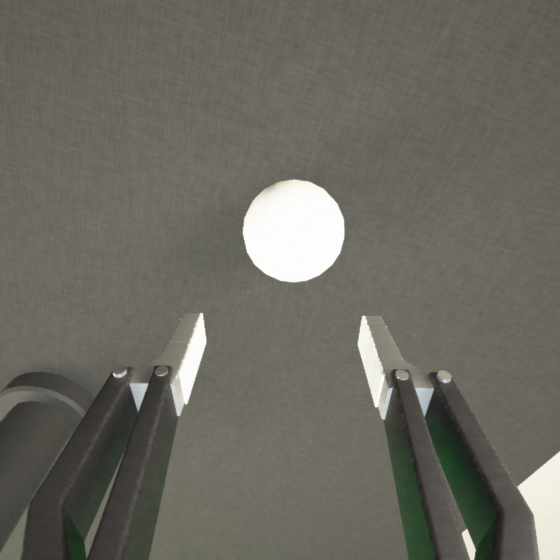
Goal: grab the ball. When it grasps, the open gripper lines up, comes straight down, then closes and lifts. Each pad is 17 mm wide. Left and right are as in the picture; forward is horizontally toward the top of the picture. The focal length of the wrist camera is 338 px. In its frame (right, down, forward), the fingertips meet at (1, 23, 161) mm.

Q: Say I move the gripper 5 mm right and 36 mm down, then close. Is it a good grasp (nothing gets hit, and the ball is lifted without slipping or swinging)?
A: No

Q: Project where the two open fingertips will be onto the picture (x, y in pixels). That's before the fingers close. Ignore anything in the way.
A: (226, 288) and (356, 289)

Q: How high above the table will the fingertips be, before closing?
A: 65 mm

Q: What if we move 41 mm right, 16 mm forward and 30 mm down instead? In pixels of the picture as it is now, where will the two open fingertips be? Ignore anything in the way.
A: (290, 269) and (431, 271)

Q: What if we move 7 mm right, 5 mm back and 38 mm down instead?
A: (231, 294) and (359, 296)
